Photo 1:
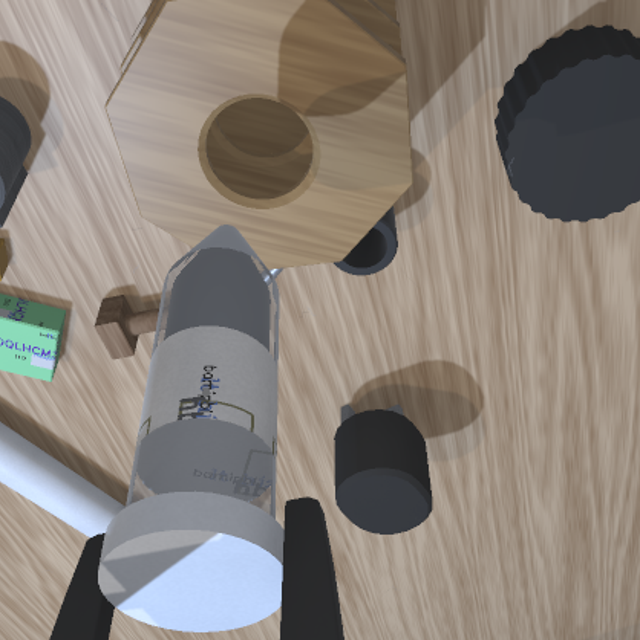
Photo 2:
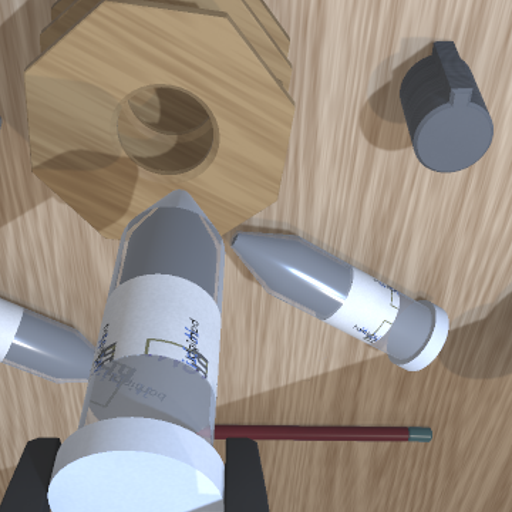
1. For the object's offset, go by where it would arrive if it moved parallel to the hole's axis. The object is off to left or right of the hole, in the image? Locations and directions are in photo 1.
Left

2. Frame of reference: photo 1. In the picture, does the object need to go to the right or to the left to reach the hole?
It needs to go to the right.

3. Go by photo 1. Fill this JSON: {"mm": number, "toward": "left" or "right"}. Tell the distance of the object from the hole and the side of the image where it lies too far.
{"mm": 5.9, "toward": "left"}

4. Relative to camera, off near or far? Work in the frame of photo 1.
Far

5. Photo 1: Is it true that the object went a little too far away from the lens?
Yes

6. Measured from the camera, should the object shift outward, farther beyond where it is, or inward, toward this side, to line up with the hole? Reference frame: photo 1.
Inward
